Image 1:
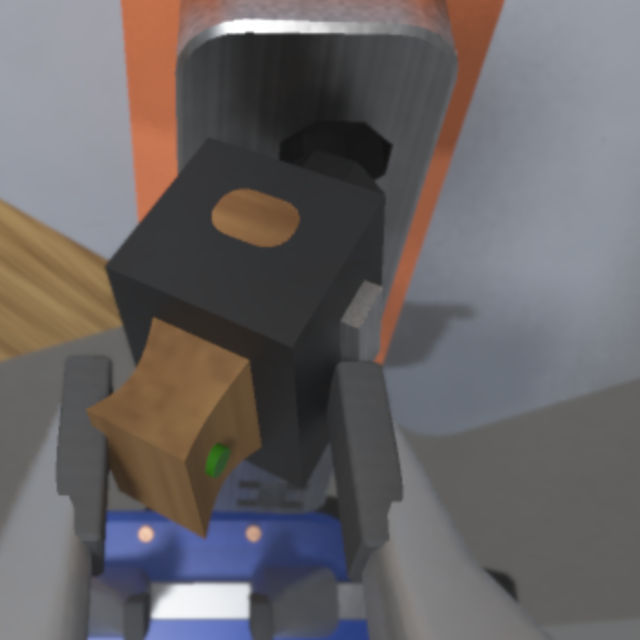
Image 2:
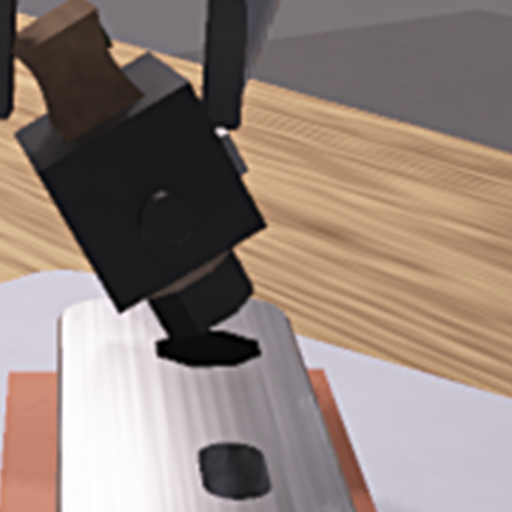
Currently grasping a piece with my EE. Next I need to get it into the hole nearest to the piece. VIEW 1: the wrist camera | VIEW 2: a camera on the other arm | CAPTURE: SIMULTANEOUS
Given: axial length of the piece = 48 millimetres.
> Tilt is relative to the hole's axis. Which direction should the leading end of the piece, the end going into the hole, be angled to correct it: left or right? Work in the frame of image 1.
left
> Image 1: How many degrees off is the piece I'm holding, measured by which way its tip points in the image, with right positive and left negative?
28.6°
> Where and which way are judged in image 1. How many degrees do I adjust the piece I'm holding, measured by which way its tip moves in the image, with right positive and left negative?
-28.6°
